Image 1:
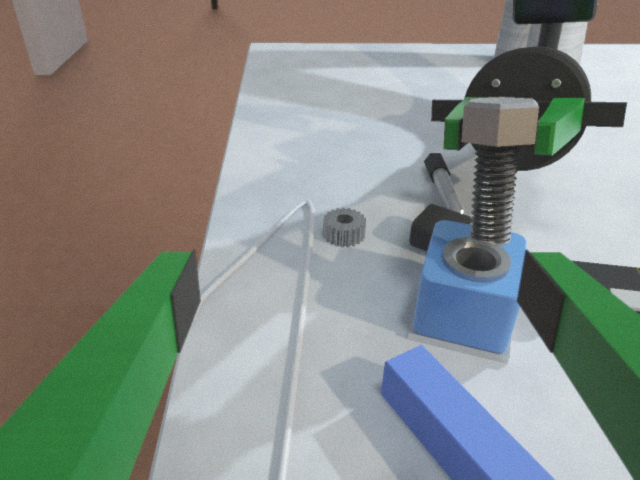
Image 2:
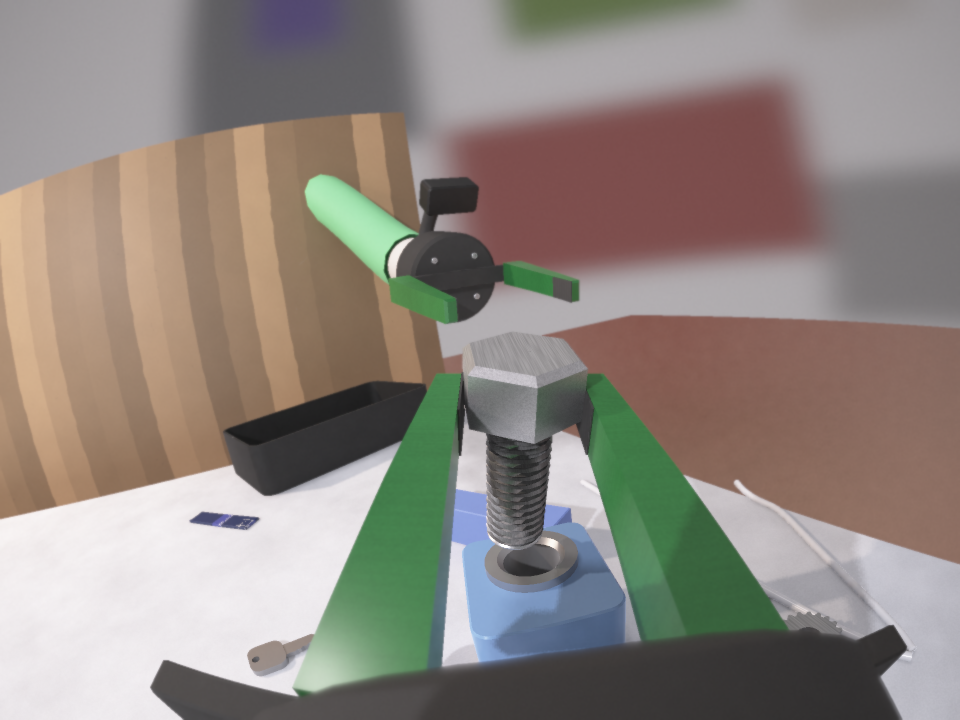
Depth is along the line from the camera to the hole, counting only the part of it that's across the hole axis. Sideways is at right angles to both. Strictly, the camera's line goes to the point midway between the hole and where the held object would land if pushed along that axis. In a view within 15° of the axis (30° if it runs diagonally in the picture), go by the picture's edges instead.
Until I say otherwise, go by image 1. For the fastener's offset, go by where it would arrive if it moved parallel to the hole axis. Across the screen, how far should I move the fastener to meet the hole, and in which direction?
4.2 mm to the left
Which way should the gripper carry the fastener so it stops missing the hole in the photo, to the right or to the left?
It should carry it to the left.
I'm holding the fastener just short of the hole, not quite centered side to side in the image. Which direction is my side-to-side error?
Rightward.
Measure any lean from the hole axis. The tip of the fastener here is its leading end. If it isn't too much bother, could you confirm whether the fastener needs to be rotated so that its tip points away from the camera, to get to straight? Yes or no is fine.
Yes
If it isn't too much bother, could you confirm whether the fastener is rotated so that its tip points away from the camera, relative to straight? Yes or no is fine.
No
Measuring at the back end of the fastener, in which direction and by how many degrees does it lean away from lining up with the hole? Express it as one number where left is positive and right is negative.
+8°
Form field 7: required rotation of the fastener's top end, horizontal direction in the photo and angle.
Right, 8°
